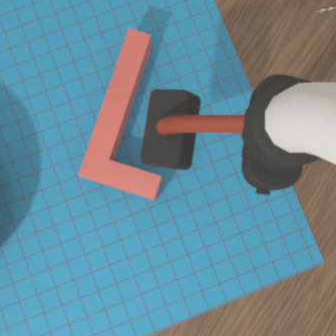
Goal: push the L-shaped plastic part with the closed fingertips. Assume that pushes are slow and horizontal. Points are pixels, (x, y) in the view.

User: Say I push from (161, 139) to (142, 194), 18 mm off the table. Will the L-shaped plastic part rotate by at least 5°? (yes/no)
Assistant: yes
